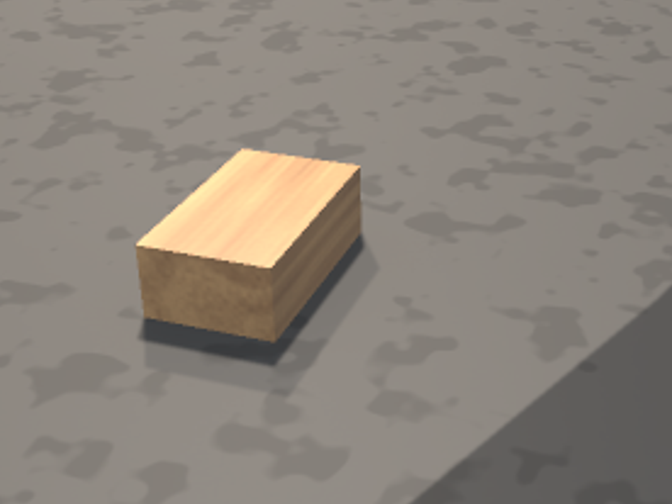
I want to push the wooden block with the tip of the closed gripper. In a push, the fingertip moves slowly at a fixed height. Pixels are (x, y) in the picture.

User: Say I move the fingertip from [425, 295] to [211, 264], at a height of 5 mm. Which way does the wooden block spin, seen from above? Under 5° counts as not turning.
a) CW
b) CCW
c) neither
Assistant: a
